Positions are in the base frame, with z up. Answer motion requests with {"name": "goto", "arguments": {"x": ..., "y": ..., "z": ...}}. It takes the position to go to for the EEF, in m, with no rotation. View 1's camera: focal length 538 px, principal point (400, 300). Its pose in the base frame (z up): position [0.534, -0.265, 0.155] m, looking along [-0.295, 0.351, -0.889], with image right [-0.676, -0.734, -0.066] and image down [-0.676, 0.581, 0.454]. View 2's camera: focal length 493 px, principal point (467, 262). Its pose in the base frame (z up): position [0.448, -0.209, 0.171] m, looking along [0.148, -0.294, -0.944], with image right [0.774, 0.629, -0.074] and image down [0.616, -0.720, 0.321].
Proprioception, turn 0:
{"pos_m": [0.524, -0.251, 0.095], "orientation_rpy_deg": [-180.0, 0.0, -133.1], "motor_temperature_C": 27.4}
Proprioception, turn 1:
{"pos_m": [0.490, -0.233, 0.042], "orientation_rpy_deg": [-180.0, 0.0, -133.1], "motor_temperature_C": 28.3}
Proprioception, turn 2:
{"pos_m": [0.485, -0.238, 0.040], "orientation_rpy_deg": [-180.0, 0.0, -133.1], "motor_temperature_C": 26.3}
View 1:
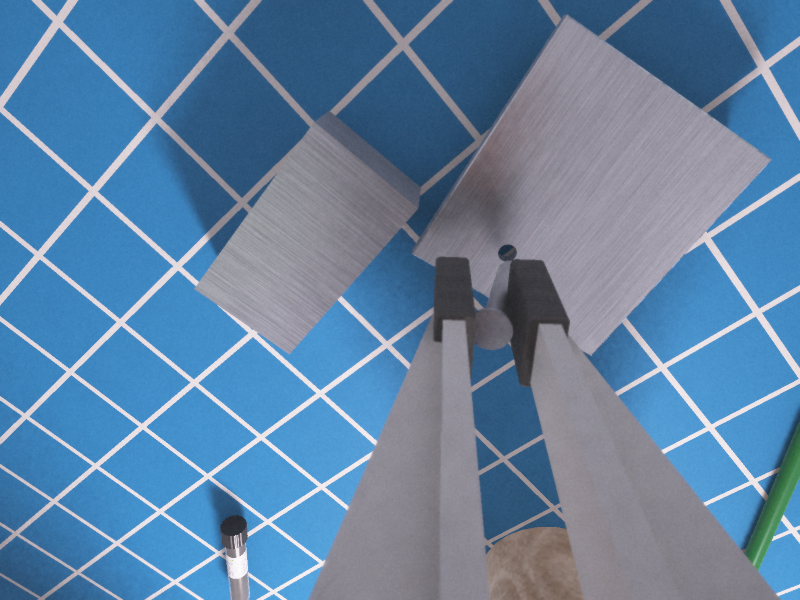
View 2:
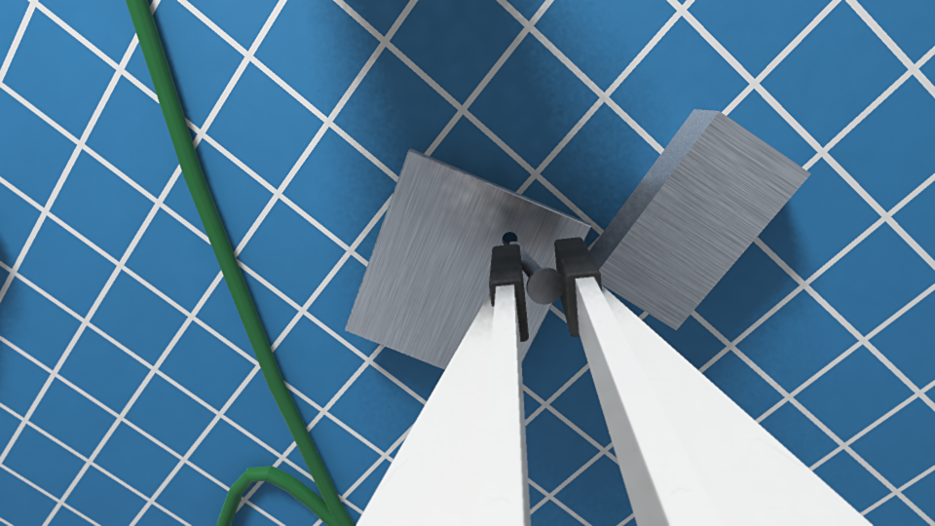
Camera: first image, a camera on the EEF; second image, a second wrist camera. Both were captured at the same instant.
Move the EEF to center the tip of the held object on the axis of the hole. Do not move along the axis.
{"name": "goto", "arguments": {"x": 0.485, "y": -0.238, "z": 0.040}}

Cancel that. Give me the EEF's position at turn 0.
[0.524, -0.251, 0.095]
